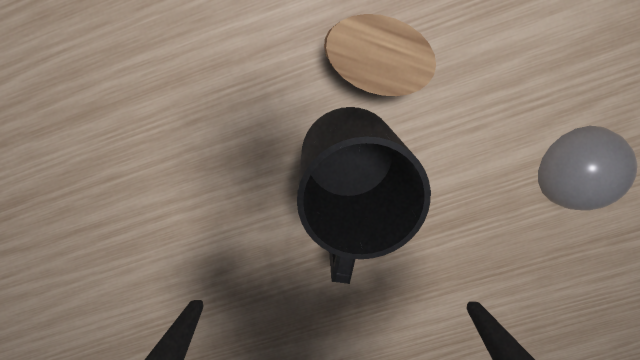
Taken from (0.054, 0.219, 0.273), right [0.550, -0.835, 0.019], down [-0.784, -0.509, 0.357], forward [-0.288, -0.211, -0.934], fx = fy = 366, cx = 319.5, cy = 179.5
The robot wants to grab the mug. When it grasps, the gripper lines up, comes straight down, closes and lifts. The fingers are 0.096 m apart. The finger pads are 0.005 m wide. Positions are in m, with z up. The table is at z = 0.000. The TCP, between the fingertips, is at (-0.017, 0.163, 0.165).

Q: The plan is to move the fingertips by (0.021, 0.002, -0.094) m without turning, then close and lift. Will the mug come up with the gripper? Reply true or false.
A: true

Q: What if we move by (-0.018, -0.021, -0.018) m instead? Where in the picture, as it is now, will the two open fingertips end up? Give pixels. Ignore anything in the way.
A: (240, 325) and (459, 326)
